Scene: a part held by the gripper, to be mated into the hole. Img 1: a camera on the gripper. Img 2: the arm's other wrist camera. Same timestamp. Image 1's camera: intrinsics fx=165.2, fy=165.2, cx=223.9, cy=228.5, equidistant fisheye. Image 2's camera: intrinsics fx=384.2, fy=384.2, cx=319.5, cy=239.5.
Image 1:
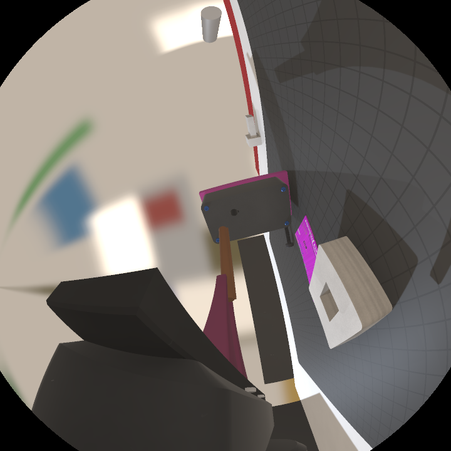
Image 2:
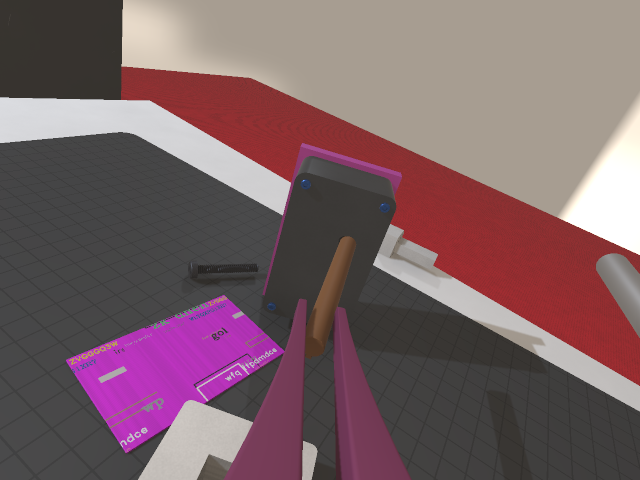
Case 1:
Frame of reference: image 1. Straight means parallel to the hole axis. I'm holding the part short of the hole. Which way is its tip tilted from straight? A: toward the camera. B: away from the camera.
A
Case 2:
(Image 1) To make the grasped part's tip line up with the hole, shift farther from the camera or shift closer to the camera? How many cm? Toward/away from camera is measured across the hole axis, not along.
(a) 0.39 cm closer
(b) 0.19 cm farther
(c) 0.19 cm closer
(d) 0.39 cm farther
a
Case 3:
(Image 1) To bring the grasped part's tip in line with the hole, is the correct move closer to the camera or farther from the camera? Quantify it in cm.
0.39 cm closer
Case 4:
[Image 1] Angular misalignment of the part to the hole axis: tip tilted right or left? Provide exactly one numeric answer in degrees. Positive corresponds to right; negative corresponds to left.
-1.2
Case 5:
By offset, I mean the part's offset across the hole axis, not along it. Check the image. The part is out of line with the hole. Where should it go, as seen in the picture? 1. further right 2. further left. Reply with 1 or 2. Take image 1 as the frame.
1
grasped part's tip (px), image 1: (222, 229)
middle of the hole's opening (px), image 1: (234, 212)
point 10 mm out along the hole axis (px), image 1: (234, 217)
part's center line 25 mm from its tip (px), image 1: (224, 250)
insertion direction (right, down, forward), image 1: [-0.02, -0.52, 0.85]
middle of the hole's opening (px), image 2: (345, 242)
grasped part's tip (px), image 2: (348, 243)
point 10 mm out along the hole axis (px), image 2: (344, 252)
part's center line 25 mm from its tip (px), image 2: (337, 273)
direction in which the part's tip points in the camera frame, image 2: [0.22, -0.43, 0.87]
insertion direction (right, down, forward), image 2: [0.09, -0.48, 0.87]
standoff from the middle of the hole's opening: 2.27 cm
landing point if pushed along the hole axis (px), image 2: (349, 220)
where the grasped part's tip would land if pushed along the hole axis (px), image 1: (222, 217)
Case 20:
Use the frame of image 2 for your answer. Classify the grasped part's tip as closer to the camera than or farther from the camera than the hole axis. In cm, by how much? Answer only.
1.22 cm closer
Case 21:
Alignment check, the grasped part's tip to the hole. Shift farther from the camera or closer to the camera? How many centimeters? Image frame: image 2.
1.22 cm farther
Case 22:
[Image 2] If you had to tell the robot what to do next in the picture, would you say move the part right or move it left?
I'd say move it left.
